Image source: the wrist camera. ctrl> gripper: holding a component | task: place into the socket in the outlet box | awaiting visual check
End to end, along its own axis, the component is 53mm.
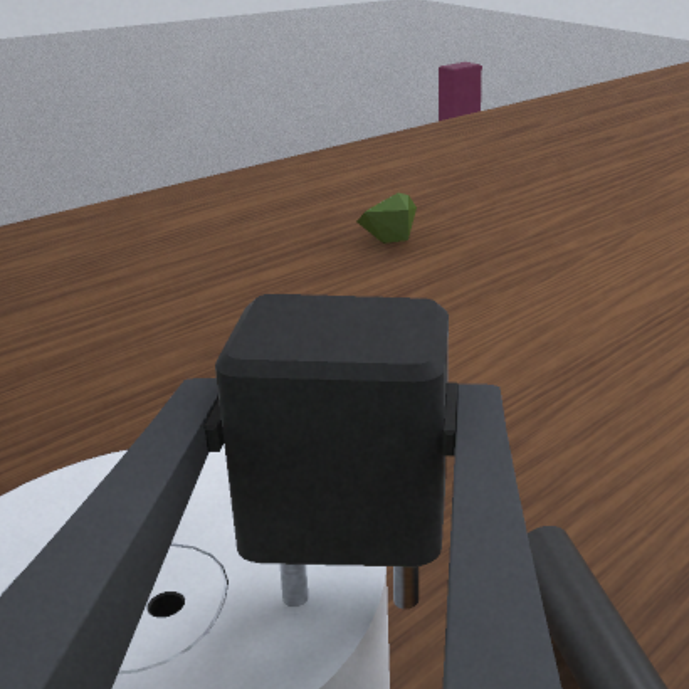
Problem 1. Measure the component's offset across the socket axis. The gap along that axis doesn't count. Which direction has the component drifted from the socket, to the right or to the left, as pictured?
It has drifted to the right.
